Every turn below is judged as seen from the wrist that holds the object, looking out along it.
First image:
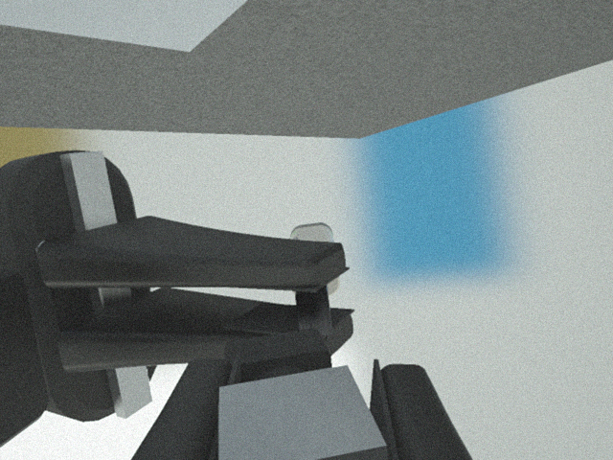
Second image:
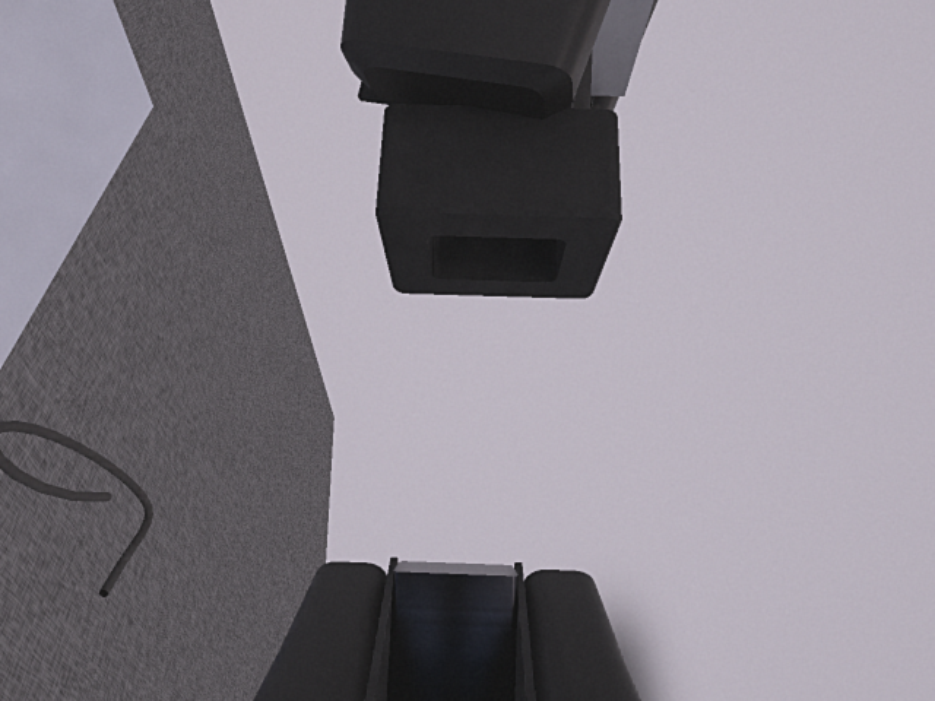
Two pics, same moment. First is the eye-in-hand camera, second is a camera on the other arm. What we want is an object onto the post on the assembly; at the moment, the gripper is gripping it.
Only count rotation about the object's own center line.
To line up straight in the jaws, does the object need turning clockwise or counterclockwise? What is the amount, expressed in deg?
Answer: clockwise, 8 degrees
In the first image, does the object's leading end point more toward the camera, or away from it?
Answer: away
